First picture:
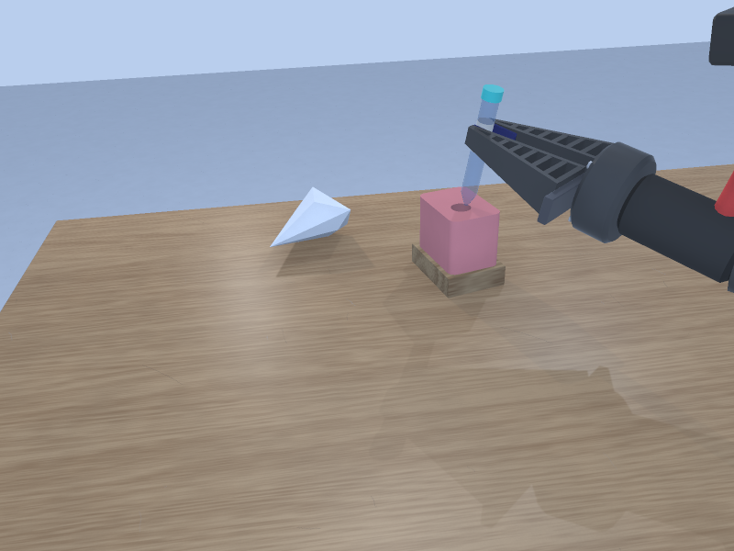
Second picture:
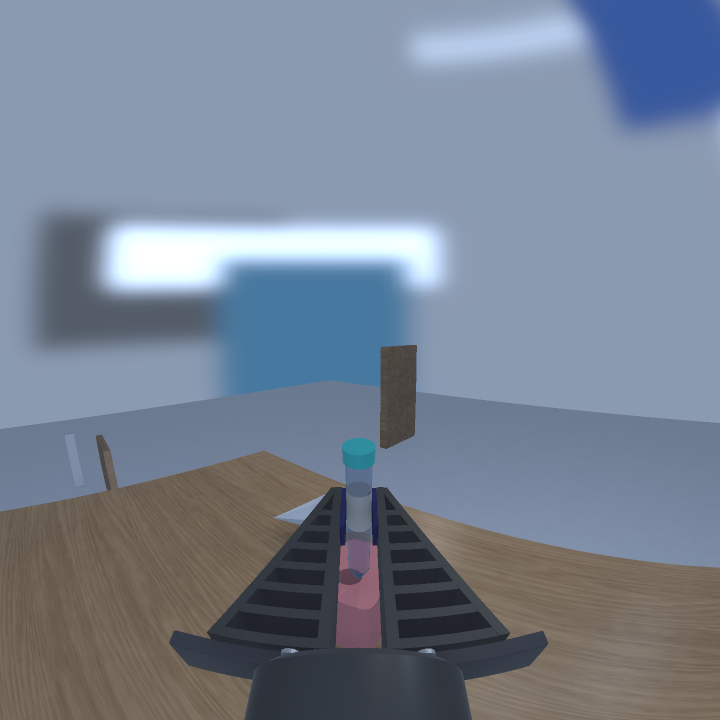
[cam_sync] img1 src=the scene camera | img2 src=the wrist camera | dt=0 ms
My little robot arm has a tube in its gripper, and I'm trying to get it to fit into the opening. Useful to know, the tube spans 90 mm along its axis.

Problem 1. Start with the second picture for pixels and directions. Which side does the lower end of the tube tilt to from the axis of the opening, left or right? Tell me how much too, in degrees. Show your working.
Lower end at (359,576)
50 mm back along its center line: (359,515)
If it were straight, that would be at (358,504)
The difference has a component of 0.3 px left
At about 2.04 px/mm, that's 0.3 / 2.04 = 0.1 mm
Its top leans asin(0.1 / 50) = 0° that way
Answer: 0 degrees

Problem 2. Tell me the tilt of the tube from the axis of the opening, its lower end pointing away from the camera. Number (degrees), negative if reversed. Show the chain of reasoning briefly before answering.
If it were straight, the tube would be seen about 48° from end-on
It's seen about 37° from end-on
Its top leans 48 - 37 = 11° toward the camera, so its lower end points away from the camera
Answer: 11

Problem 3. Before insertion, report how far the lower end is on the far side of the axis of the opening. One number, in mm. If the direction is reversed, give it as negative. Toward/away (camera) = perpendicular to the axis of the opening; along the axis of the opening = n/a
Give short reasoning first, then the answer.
The second picture: lower end at (359,576), opening at (349,576)
The first picture: lower end at (466,204), opening at (460,207)
Let g be the gap along the axis, d the offset away from the second picture's camera, and s the offset to the right in the second picture
s ≈ 5.7 mm
In the second picture it looks -0.2 mm out along the axis: 0.75 g + 0.67 d - 0.01 s = -0.2
In the first picture it looks 3.7 mm across the axis (right is positive): -0.83 d + 0.55 s = 3.7
Solving: g = 0.4 mm, d = -0.7 mm
Answer: -0.7

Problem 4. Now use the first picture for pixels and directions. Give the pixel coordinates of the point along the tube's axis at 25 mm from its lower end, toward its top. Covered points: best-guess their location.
(473,175)

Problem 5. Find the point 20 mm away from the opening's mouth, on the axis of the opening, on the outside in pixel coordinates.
(461,182)

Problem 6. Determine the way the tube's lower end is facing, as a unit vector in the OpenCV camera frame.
[-0.12, 0.79, 0.60]

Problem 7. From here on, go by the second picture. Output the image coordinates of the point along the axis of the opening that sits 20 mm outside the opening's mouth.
(348,550)

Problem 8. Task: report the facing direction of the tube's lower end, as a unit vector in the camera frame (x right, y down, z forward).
[0.00, 0.96, 0.29]

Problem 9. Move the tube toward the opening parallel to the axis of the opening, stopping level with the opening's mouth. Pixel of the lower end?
(359,577)

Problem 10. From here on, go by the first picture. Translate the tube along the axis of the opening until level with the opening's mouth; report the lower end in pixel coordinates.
(466,205)

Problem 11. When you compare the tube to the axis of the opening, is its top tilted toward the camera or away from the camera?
toward

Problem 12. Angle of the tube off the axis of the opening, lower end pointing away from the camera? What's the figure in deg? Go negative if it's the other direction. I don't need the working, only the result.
7

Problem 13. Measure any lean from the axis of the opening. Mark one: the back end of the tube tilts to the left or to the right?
right

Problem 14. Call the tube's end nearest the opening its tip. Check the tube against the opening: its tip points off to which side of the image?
Left
